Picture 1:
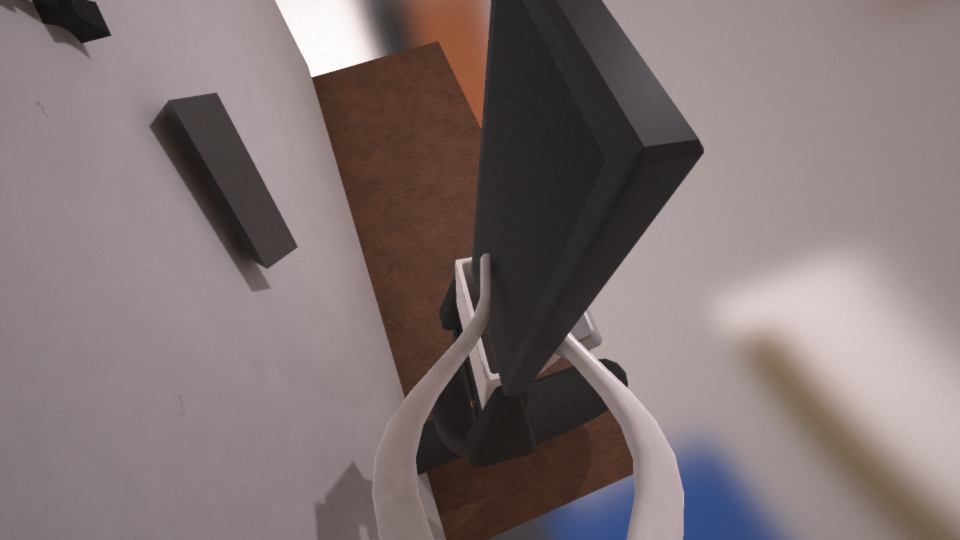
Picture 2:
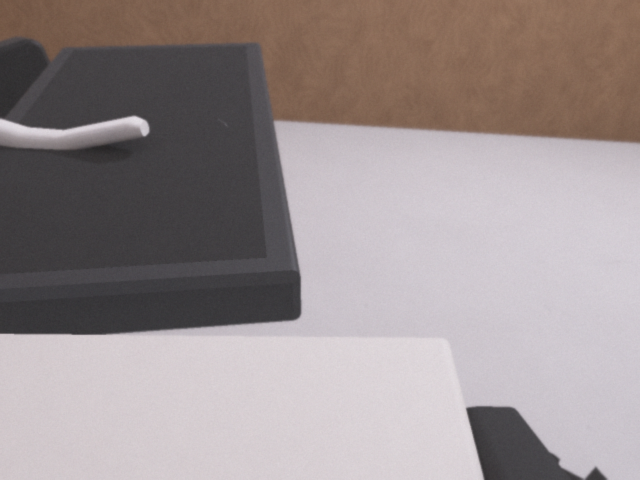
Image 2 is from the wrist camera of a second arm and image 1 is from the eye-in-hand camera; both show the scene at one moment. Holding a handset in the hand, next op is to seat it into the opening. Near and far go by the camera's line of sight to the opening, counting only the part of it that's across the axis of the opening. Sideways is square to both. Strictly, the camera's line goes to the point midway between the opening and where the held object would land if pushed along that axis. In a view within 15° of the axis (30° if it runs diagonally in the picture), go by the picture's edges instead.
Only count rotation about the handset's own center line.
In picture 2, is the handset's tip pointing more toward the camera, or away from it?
Toward
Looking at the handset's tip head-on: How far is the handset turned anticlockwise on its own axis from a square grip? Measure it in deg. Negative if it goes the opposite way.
-13
